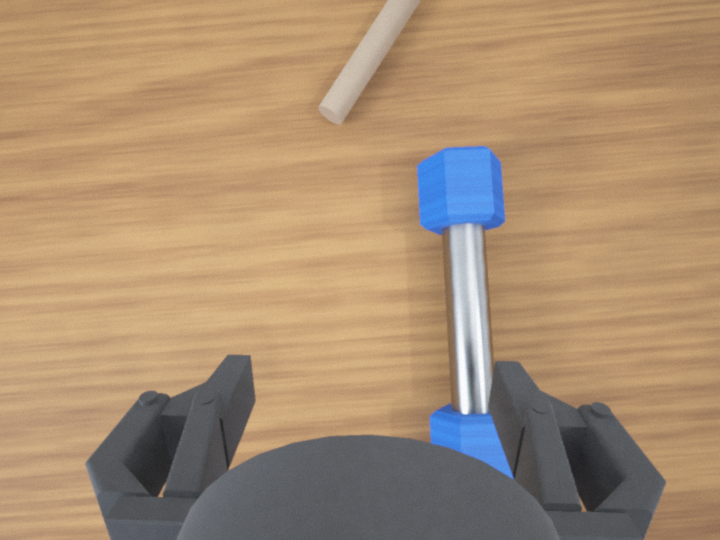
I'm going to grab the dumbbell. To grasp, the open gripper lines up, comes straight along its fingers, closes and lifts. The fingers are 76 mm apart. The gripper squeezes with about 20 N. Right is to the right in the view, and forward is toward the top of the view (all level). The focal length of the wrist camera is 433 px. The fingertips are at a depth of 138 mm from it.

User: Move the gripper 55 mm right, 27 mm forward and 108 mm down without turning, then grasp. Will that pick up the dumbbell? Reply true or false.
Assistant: true

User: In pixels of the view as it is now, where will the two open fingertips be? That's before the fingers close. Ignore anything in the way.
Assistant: [400, 305] and [535, 308]
